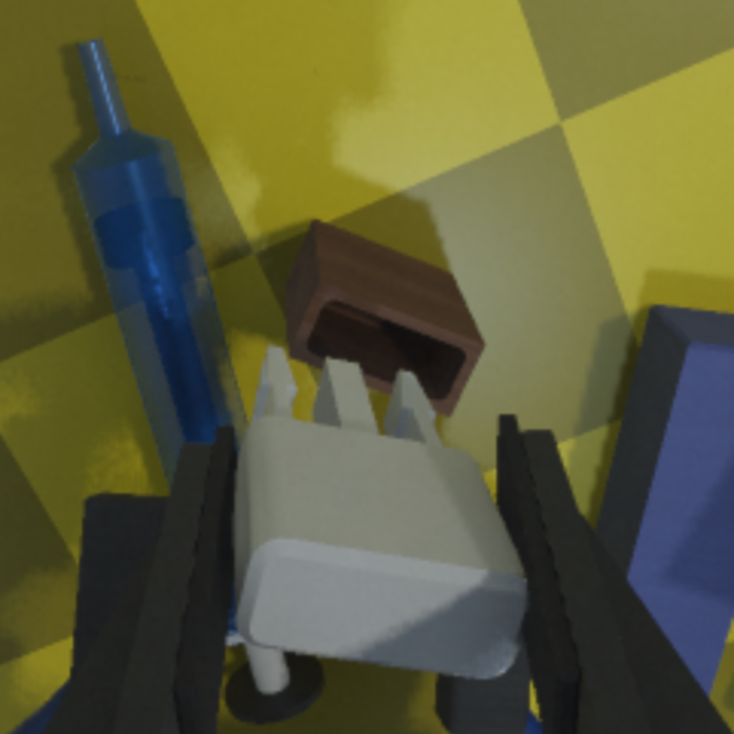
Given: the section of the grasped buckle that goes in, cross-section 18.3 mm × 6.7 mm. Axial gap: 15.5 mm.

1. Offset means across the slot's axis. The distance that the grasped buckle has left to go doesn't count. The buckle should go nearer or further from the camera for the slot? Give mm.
Further, 3 mm.
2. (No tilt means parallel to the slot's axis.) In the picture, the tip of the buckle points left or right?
left
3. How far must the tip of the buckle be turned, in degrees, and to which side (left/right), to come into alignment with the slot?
3 degrees, right
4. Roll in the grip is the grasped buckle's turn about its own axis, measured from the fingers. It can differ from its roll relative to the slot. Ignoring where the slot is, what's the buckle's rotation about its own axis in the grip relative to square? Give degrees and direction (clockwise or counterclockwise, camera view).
16° clockwise
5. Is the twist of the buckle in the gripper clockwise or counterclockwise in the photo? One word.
clockwise
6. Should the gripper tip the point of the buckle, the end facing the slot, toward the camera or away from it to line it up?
Away from it
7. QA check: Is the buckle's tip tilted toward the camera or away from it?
The tip is tilted 2° toward the camera.
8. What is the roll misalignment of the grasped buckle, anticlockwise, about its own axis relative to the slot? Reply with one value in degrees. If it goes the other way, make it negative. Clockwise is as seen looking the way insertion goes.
9
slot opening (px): (386, 351)
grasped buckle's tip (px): (334, 387)
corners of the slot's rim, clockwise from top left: (326, 296), (469, 351), (444, 403), (303, 350)
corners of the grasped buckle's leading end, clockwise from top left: (267, 344), (414, 372), (398, 427), (254, 401)
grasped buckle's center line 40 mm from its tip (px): (381, 588)
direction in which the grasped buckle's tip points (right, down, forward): [-0.10, -0.39, 0.91]
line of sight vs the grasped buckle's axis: 24°
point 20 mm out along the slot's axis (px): (402, 416)
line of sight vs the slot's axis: 21°
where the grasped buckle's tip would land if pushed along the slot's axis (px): (329, 338)
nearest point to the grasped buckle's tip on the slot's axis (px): (398, 400)
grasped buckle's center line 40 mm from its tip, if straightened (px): (355, 581)
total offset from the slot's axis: 7 mm
